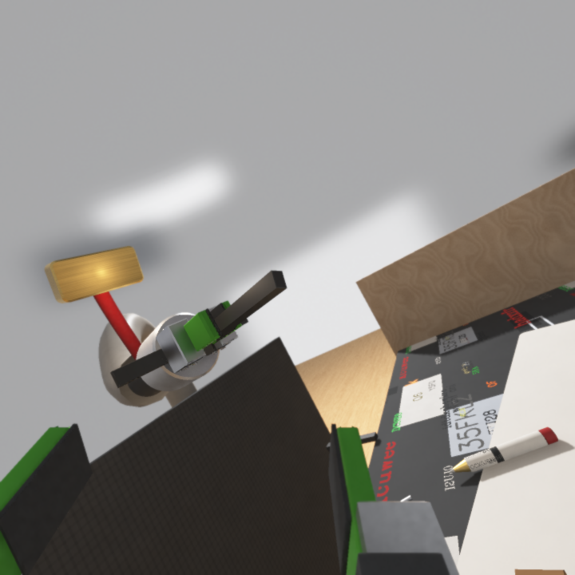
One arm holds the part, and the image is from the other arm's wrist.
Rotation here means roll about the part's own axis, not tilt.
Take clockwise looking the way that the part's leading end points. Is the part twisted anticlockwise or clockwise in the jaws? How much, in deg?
19° anticlockwise
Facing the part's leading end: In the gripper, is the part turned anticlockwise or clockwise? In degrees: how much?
19° clockwise
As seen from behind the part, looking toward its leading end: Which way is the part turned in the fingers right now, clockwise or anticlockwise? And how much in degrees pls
19° anticlockwise
